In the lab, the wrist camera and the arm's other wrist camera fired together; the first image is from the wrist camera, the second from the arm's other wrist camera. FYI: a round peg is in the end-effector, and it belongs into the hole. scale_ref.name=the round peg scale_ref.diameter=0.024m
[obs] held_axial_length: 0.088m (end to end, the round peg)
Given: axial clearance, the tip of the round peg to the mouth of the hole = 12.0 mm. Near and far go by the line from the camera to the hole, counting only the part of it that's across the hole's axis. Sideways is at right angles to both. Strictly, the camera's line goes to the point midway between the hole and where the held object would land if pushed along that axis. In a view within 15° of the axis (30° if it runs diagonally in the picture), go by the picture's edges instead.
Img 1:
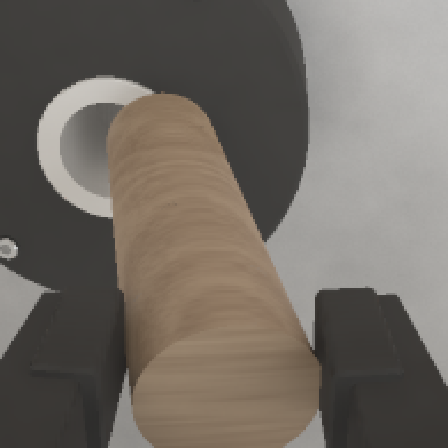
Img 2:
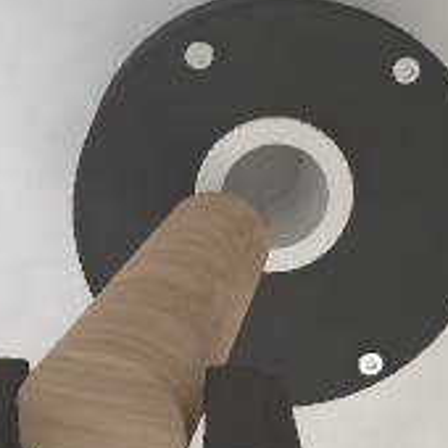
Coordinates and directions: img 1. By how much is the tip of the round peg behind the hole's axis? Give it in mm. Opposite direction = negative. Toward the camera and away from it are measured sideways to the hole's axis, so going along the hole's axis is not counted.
-13
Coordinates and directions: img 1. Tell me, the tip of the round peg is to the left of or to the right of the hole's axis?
Right
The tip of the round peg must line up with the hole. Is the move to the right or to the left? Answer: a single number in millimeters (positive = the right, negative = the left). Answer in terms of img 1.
-10
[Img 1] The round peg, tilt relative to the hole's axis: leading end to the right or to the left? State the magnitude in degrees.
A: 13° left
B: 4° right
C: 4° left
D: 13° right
A
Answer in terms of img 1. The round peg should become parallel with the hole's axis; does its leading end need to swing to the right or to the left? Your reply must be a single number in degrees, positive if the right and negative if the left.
13
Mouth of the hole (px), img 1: (110, 151)
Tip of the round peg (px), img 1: (161, 143)
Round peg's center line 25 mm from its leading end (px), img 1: (173, 191)
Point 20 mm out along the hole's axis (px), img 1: (91, 185)
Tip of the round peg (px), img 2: (215, 243)
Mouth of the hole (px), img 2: (275, 197)
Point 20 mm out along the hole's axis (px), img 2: (286, 221)
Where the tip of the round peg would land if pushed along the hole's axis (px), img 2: (212, 228)
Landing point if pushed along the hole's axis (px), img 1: (168, 124)
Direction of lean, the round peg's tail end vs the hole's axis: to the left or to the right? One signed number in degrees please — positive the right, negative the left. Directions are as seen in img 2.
-13
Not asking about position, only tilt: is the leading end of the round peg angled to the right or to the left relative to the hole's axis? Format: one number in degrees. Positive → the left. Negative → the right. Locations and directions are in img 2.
-13
